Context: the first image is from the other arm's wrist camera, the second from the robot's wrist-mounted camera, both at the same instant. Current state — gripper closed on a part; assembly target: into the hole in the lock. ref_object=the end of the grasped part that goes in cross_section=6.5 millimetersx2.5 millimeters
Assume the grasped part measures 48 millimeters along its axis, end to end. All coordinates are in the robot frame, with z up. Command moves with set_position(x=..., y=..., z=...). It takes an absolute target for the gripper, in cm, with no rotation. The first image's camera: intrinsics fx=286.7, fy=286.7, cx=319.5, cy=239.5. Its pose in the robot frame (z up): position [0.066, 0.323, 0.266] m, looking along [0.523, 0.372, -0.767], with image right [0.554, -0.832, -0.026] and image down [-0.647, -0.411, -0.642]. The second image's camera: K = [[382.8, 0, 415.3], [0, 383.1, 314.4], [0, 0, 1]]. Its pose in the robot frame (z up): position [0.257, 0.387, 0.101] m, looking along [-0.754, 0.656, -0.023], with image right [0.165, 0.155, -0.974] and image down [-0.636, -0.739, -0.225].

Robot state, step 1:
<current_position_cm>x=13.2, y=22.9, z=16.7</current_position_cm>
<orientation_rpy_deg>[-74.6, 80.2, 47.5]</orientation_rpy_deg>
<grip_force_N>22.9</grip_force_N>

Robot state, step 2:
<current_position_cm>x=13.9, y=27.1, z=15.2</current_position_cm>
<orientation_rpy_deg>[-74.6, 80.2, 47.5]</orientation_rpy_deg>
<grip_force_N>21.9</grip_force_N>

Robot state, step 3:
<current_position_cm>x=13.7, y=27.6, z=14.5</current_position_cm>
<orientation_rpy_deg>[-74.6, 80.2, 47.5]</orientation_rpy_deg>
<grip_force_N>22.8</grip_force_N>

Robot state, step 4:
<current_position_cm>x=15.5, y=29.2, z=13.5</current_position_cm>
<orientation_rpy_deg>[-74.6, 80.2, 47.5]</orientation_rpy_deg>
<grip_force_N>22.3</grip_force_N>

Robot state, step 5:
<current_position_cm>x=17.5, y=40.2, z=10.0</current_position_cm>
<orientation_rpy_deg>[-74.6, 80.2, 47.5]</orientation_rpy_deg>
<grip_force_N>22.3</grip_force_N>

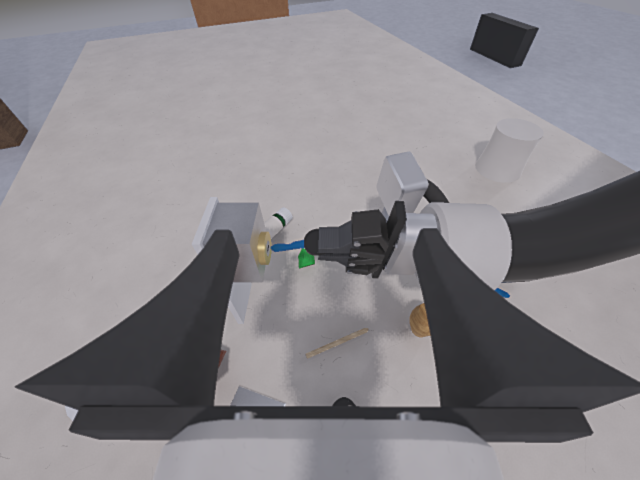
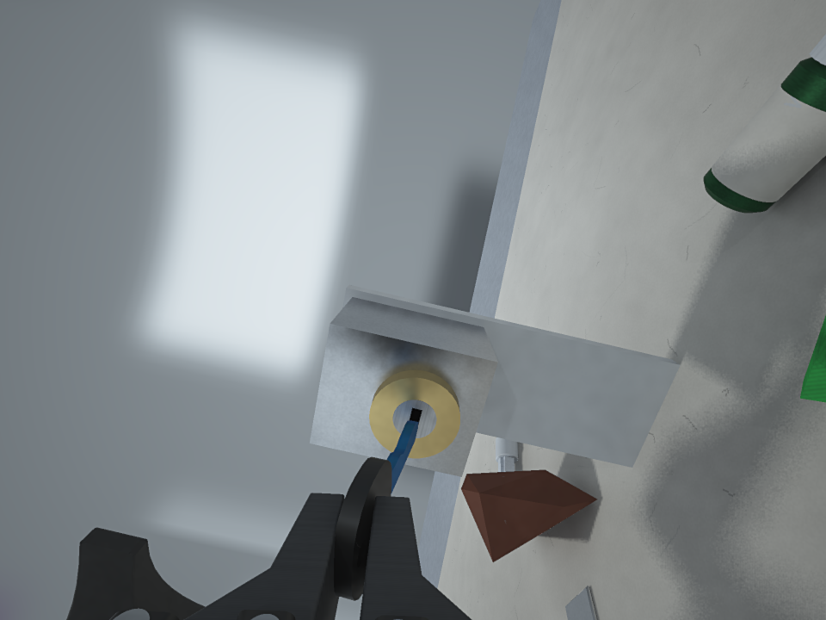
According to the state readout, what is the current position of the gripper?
x=17.5, y=40.2, z=10.0

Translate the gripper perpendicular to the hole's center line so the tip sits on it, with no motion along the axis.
set_position(x=17.5, y=40.2, z=10.0)

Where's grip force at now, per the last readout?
22.3 N

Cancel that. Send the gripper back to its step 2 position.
set_position(x=13.9, y=27.1, z=15.2)
